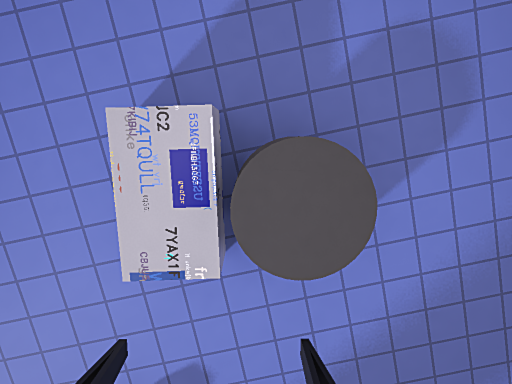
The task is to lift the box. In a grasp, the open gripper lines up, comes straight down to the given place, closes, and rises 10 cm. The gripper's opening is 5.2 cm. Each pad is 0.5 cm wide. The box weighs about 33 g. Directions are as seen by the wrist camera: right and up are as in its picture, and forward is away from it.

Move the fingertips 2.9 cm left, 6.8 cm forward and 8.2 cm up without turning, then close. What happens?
It's held firmly, and lifts cleanly.

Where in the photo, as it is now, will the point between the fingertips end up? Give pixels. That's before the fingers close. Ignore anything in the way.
[172, 121]

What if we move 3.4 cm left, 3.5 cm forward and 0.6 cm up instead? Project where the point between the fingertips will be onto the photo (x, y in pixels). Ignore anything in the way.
[140, 292]
